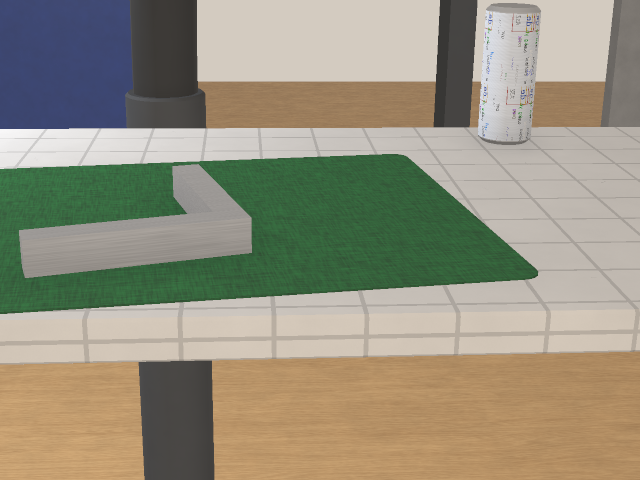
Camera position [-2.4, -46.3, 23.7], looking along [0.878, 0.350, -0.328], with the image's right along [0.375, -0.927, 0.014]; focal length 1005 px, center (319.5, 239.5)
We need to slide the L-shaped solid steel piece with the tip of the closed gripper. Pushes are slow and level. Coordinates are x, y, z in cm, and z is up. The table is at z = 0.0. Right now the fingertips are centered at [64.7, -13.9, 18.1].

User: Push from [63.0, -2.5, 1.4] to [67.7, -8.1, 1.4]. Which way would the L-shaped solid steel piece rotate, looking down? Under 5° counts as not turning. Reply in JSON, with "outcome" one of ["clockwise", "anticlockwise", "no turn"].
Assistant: {"outcome": "clockwise"}
